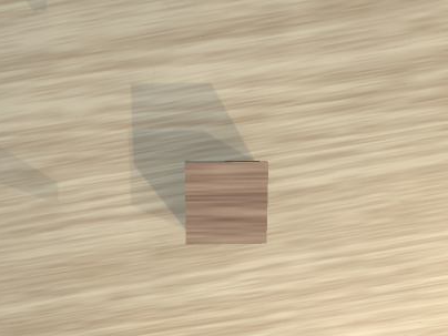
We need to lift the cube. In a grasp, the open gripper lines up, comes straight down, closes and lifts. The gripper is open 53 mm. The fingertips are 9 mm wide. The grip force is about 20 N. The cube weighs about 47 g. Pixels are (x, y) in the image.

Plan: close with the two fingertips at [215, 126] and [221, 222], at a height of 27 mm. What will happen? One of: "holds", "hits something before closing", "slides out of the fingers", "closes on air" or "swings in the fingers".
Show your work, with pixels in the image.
Way in: a finger hits the cube at [232, 228].
Answer: hits something before closing
